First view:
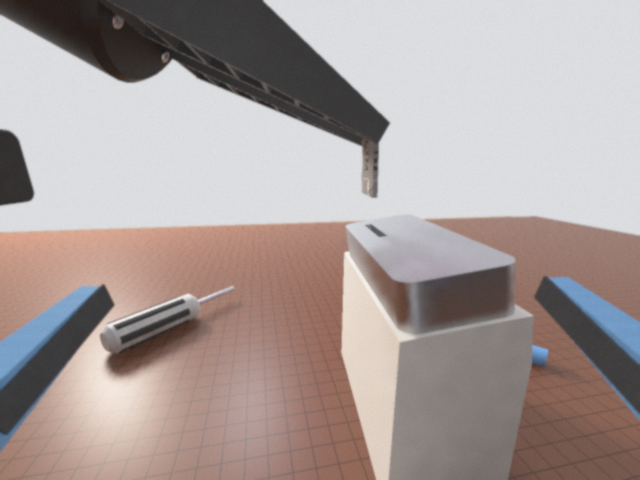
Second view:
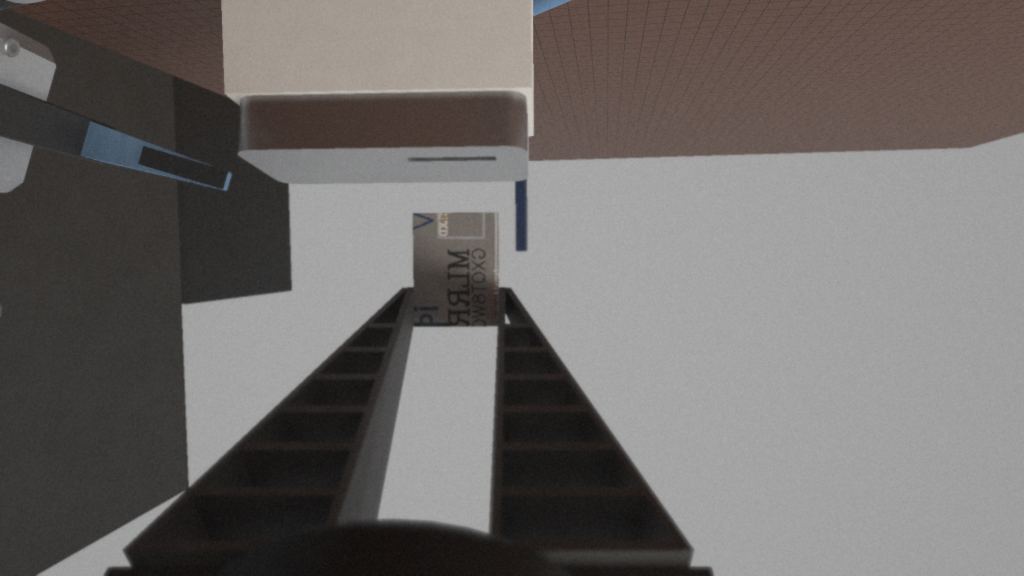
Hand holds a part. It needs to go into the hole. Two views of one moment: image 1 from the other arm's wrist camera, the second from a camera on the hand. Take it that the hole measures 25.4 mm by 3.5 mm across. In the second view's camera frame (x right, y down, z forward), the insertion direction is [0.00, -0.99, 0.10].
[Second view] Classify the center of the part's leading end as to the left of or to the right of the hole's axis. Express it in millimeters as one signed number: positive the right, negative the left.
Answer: 1.3

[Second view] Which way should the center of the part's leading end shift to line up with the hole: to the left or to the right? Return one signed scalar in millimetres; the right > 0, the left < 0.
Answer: -1.3

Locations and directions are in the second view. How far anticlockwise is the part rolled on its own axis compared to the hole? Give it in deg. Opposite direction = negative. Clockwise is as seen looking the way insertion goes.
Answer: -3

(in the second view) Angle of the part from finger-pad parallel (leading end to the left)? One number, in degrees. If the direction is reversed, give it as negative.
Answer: 0

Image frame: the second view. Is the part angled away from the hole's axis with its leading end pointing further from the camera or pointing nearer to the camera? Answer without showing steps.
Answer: nearer

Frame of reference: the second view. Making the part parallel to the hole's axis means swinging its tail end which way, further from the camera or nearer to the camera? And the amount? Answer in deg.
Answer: nearer, 8 deg

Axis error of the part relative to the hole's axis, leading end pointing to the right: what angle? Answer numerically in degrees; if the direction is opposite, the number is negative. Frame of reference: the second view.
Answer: -1

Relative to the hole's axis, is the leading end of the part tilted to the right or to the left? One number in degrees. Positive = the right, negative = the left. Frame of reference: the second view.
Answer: -1

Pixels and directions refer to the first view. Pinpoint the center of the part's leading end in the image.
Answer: [368, 195]

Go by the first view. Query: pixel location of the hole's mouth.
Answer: [374, 230]

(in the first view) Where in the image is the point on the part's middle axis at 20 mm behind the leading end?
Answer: [369, 147]

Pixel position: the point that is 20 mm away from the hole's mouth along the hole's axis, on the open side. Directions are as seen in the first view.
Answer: [370, 185]

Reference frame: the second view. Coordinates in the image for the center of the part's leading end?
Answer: [455, 212]

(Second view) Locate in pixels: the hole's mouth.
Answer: [451, 159]

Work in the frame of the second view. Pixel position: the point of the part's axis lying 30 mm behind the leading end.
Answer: [456, 319]

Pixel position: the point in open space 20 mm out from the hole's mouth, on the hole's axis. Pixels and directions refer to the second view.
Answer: [450, 228]

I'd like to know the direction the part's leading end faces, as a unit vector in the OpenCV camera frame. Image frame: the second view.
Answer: [-0.01, -1.00, -0.03]

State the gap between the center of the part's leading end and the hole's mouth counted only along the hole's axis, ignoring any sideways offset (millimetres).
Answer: 15.8 mm

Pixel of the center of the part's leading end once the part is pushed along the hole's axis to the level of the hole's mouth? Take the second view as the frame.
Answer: [456, 158]

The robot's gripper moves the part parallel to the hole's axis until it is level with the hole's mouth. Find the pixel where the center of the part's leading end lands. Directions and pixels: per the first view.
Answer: [372, 229]
